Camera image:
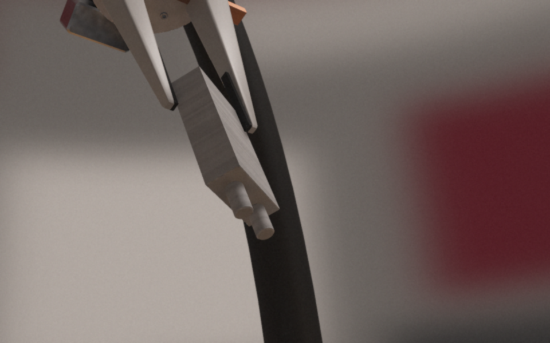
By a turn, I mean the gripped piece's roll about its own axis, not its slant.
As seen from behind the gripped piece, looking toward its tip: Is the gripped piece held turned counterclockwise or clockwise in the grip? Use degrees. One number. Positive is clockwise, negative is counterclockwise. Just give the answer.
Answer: -27.9
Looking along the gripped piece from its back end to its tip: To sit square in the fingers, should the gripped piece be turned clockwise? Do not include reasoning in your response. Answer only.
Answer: Yes
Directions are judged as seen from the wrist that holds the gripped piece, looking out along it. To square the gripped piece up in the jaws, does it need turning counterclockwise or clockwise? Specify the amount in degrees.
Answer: 27.9 degrees clockwise
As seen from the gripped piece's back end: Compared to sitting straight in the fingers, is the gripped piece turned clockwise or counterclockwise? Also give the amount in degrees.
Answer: 27.9 degrees counterclockwise
